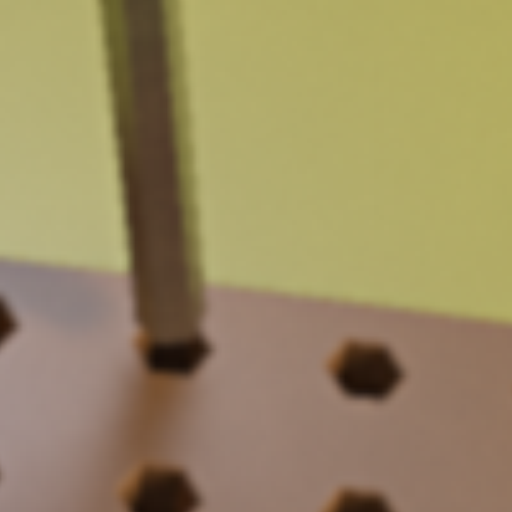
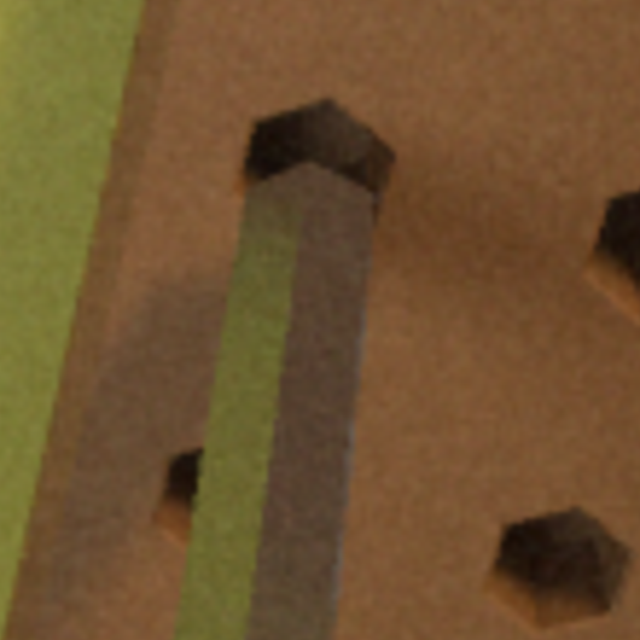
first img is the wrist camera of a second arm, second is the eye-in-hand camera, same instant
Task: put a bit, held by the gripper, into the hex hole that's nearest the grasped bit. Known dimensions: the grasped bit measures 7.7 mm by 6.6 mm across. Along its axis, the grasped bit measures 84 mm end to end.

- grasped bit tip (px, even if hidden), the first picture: (171, 320)
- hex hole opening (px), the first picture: (172, 345)
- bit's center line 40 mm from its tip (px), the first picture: (143, 39)
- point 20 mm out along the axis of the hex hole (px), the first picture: (195, 222)
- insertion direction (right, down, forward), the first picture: [-0.01, 0.59, 0.81]
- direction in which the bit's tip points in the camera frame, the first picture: [0.16, 0.63, 0.76]
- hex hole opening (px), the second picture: (312, 175)
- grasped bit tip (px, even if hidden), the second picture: (310, 217)
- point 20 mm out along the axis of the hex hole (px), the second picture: (315, 343)
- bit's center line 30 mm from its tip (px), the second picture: (261, 592)
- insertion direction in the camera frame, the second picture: [0.03, -0.51, 0.86]
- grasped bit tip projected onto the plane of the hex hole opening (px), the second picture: (309, 186)
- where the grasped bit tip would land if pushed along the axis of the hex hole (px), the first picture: (166, 344)

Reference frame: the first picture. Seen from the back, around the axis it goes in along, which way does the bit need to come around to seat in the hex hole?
Clockwise

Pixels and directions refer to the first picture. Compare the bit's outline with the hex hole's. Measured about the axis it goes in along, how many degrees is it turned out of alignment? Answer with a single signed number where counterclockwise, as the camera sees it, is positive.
+13 degrees

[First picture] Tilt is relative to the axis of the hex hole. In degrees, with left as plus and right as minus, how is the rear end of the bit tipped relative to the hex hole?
+11°

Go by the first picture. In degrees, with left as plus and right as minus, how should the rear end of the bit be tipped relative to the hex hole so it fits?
-11°
